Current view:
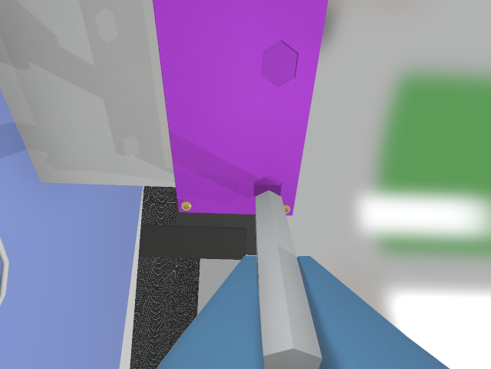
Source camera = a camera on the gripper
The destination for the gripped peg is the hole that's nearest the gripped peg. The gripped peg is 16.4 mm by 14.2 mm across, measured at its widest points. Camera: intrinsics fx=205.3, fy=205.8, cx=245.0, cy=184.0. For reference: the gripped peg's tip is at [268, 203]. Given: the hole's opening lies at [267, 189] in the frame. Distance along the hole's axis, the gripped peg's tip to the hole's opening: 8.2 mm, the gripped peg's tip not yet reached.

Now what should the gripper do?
Roll the gripped peg 2.2° clockwise, as seen from its tail end. Move the gripped peg 1.1 mm to the right and 4.1 mm toward the viewer. Then push it straight in.
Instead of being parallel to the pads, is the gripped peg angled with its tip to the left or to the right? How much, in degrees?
1.5° right
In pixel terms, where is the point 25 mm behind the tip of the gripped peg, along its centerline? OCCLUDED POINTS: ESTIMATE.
[272, 233]
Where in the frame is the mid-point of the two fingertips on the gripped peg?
[275, 268]
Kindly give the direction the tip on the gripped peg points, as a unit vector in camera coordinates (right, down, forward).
[0.03, -0.46, 0.89]
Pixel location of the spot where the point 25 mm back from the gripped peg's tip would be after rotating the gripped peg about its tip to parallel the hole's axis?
[273, 231]
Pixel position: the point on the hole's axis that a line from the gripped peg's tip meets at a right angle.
[268, 196]
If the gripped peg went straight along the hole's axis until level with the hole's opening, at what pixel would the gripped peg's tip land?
[266, 195]
